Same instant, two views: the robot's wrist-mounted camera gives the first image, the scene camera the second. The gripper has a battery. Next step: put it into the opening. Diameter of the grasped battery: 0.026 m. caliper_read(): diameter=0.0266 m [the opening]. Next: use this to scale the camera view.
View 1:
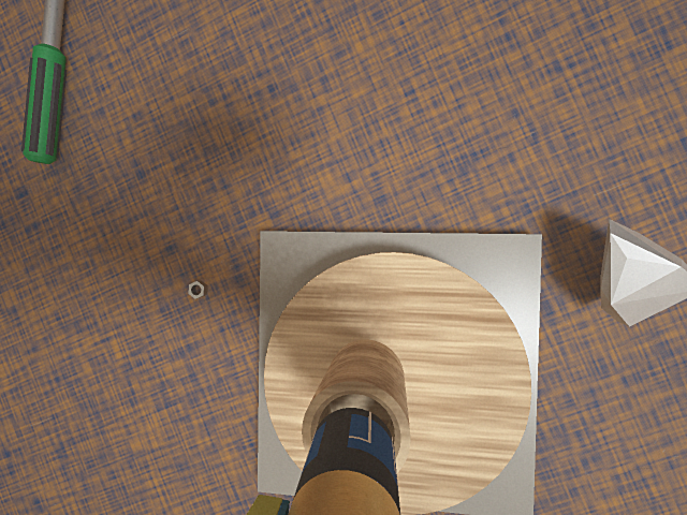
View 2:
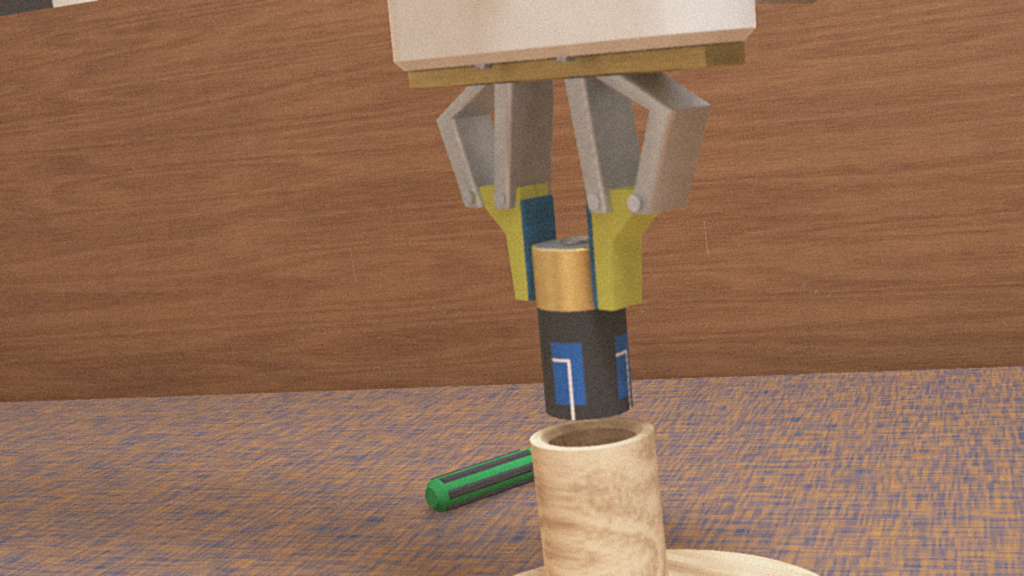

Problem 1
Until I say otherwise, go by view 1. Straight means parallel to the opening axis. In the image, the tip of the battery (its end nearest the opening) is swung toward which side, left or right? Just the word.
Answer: left

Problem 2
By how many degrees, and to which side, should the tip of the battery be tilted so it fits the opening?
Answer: 3° to the right

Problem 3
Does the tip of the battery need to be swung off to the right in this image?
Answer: Yes.
